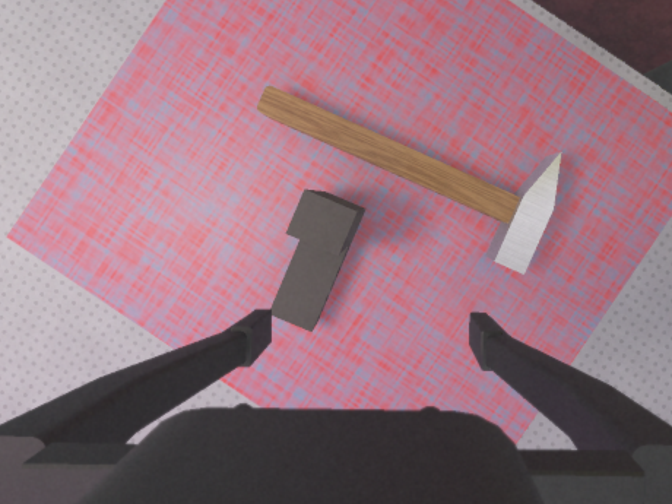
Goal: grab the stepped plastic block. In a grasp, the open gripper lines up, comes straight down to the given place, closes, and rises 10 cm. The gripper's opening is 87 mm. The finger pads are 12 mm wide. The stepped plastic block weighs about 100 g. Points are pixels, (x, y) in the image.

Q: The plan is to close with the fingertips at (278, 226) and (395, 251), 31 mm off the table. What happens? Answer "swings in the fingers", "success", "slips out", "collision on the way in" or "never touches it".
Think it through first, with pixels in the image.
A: Way in: clear.
The fingers overlap it by 31 mm from their tips.
Width at the pads: 38 mm
Once gripped, the pads press on it about 5° from head-on.
Weight: about 100 g
Center of mass: (322, 244), 8 mm horizontally from the middle of where it's gripped
The pads can hold that.
Answer: success
